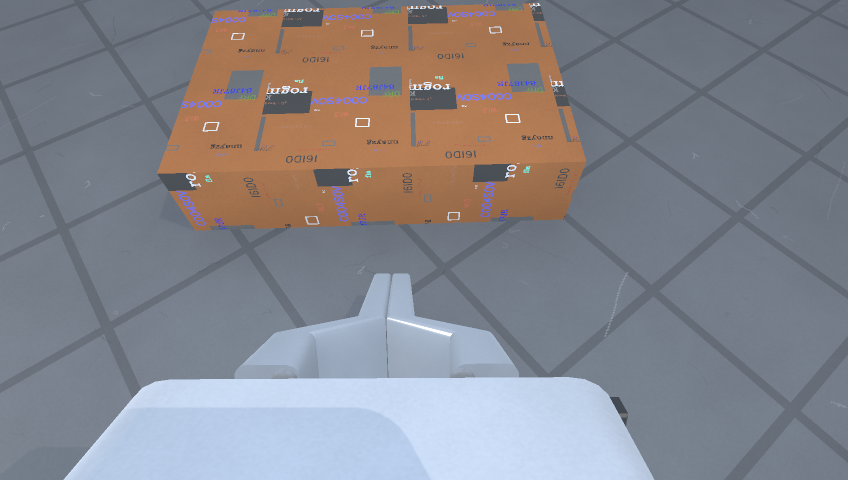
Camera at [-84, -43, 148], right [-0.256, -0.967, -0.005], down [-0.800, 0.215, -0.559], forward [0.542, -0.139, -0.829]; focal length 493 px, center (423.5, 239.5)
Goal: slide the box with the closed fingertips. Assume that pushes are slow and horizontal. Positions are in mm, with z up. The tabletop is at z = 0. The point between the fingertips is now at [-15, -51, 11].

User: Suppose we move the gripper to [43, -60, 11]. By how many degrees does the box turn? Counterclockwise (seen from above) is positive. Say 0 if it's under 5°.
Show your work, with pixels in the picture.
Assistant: The push goes from [392, 304] to [383, 162].
In the picture, it goes mostly up.
The center of mass is at [379, 109]. Projected to the push's height, it's at [380, 117].
The push's line passes through the center of mass.
Pushing up, through the center of mass, slides it with almost no turn.
Answer: 0

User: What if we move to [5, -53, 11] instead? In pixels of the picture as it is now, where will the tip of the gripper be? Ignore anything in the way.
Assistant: [385, 250]

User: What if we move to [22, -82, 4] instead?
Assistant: [454, 205]

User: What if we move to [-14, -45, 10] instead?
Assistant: [375, 306]

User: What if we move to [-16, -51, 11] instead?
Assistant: [393, 308]
